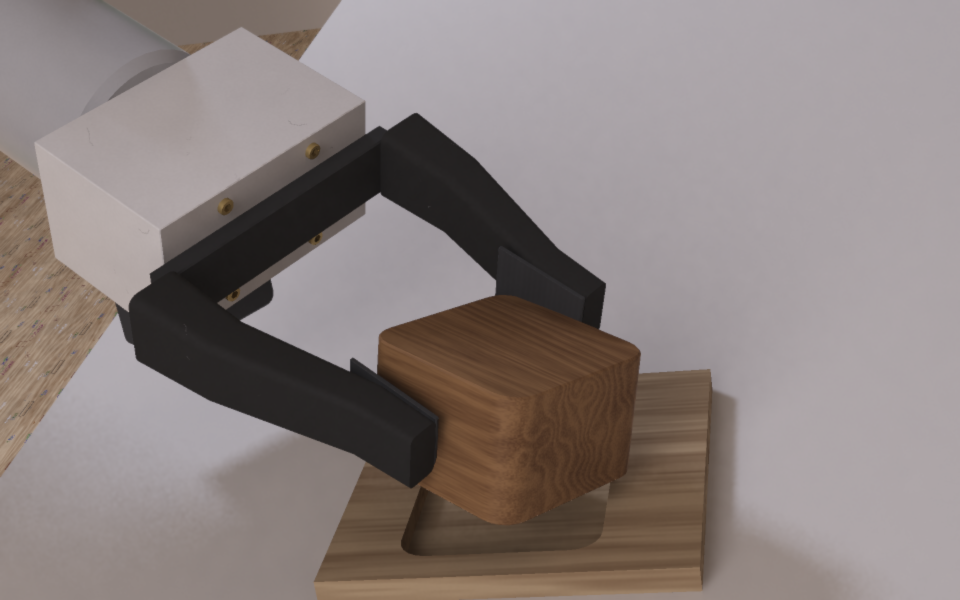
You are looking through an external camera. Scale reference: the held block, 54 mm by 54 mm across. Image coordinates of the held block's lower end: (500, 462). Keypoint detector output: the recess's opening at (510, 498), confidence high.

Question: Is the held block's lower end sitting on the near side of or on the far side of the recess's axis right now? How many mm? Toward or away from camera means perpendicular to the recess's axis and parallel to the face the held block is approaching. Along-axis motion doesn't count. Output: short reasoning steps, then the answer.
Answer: Bottom at (500, 462), recess at (510, 498)
Gap along the axis ≈ 12.6 mm
Pushed straight in, it lands at (506, 502)
Its miss has a component of 3.0 px to the near side
Scale that way ≈ 1.82 px/mm
Offset = 3.0 / 1.82 = 1.6 mm
So: near side, 1.6 mm

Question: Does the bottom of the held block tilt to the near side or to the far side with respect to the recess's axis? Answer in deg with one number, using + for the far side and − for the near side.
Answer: -1

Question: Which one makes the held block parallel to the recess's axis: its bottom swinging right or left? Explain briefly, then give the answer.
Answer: Bottom at (500, 462)
30 mm back along its center line: (508, 362)
If it were straight, that would be at (484, 364)
The difference has a component of 24.1 px right
At about 3.76 px/mm, that's 24.1 / 3.76 = 6.4 mm
Its back end leans asin(6.4 / 30) = 12° that way, so its bottom points left
So: right

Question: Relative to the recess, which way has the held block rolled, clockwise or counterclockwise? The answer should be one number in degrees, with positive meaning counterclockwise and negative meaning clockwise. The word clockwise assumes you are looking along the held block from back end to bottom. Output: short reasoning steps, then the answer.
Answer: Across its bottom, its midline runs from (432, 428) to (572, 499)
Matched to the recess, that would run from (405, 450) to (596, 475)
So it's rolled about 35° clockwise
So: -35
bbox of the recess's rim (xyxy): [395, 445, 616, 557]
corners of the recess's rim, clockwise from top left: (432, 455), (616, 445), (599, 548), (395, 557)
